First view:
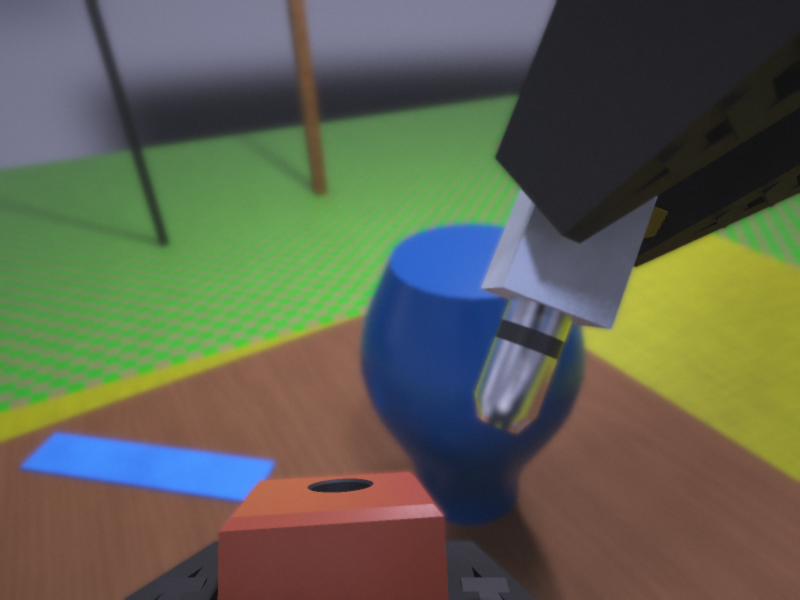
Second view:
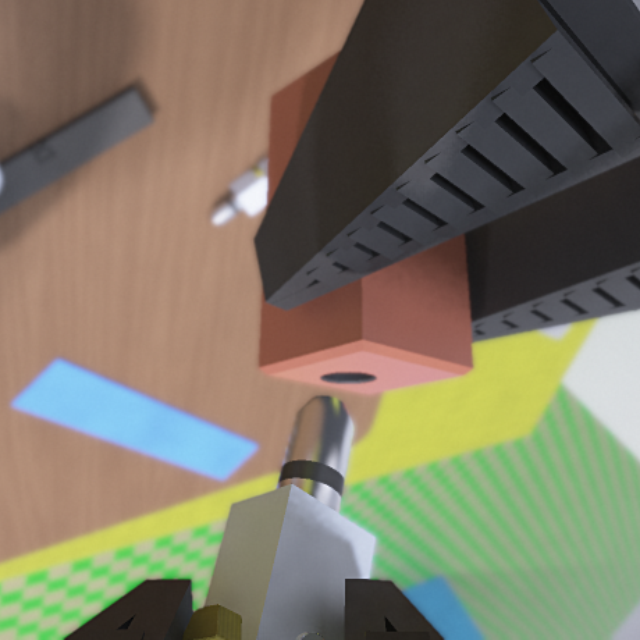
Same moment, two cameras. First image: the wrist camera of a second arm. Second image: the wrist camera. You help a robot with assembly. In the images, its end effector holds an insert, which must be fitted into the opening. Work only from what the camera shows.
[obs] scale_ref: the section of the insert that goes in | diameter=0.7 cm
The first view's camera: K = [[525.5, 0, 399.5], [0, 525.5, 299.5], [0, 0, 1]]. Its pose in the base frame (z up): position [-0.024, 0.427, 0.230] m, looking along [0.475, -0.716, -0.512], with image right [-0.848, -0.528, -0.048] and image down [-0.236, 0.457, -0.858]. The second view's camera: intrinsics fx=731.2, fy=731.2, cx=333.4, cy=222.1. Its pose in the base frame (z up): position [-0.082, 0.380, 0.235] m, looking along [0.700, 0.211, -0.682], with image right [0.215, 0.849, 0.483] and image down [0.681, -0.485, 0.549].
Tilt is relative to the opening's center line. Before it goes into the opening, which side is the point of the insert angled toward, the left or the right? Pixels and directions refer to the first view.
It's angled toward the left.
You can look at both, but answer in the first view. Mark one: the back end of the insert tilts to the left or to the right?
right
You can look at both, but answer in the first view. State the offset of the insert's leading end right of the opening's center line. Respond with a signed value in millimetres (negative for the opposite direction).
18.6
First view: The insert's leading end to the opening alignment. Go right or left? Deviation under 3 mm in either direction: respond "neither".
Left
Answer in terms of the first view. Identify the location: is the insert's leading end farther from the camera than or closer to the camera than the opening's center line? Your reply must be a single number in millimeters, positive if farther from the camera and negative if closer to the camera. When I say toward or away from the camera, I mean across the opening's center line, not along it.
-11.9
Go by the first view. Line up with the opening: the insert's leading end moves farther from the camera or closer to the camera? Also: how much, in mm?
Farther, 11.9 mm
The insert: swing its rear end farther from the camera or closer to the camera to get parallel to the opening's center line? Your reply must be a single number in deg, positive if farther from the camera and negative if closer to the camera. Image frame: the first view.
6.2
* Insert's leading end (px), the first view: (497, 424)
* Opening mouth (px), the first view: (340, 485)
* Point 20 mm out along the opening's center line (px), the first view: (337, 330)
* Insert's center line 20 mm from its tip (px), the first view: (562, 251)
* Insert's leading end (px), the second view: (327, 406)
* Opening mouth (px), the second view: (348, 378)
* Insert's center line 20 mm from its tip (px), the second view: (289, 586)
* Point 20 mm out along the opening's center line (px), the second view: (348, 525)
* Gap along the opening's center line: 8.1 mm
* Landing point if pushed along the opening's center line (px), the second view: (328, 338)
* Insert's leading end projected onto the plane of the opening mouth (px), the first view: (502, 502)
